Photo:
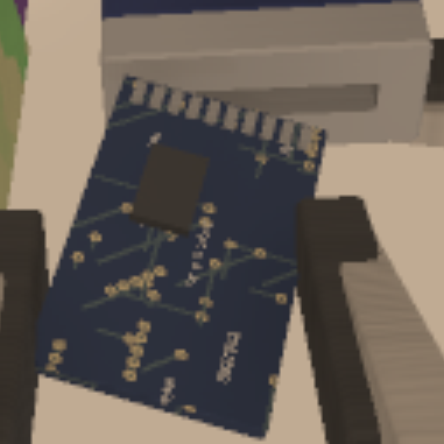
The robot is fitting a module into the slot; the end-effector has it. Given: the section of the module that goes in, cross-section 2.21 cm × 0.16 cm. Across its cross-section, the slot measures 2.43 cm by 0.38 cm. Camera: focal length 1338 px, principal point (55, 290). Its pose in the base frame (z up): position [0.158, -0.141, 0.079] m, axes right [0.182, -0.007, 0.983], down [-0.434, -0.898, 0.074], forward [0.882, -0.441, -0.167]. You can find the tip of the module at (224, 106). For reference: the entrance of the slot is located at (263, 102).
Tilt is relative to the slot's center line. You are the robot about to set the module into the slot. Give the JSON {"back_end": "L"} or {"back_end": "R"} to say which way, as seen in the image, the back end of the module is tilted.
{"back_end": "L"}
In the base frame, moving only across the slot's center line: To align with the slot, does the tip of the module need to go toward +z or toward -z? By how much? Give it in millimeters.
4.3 mm +z
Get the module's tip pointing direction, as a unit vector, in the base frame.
[0.92, 0.38, 0.10]
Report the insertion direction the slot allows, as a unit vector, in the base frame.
[0.91, 0.38, -0.14]
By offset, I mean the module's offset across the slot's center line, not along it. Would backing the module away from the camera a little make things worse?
No
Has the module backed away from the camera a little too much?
No
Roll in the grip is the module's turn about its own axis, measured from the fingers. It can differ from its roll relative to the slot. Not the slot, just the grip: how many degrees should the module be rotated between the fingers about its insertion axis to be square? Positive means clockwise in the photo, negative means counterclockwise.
-12°
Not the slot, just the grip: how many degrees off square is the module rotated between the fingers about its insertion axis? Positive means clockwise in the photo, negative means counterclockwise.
12°
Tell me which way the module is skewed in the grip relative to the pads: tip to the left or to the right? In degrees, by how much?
13 deg right
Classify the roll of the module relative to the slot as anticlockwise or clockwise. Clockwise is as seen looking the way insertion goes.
Clockwise
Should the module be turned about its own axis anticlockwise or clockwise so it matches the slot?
Anticlockwise
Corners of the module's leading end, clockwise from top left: (125, 73), (327, 129), (323, 140), (123, 84)
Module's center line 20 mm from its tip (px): (187, 241)
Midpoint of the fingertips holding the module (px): (169, 245)
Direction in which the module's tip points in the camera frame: [0.26, -0.74, 0.63]
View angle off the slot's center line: 41 deg
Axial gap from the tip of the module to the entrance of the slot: 2.6 mm
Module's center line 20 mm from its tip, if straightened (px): (235, 244)
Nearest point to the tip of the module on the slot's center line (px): (265, 118)
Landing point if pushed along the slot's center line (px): (223, 91)
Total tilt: 13 deg
